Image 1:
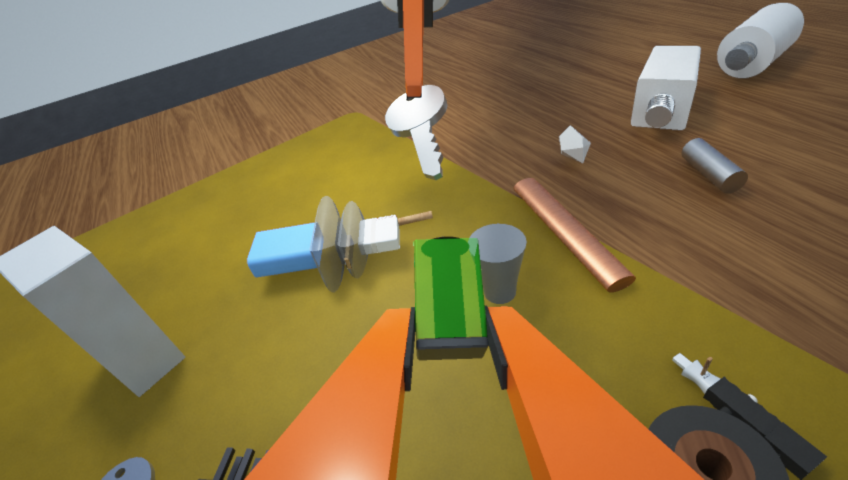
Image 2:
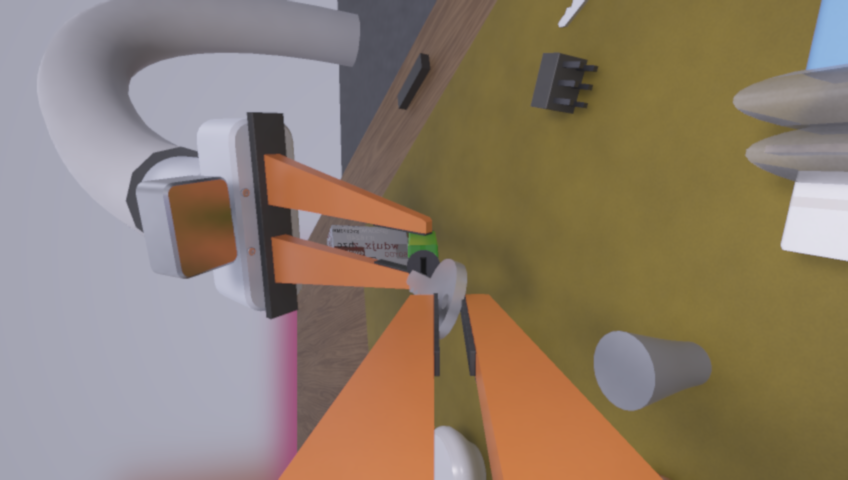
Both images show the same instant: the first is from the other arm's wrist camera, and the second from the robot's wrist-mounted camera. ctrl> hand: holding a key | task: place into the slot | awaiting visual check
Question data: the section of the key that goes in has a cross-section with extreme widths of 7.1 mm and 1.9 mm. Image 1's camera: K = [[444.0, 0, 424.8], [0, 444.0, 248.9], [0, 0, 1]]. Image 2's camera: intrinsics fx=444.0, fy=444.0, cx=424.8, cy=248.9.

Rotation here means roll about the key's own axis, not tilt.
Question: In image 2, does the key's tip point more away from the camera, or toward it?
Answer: away

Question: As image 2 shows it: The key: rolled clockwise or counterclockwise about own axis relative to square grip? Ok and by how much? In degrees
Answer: 21° clockwise

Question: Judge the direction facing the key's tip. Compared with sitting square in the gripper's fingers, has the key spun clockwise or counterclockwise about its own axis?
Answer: counterclockwise
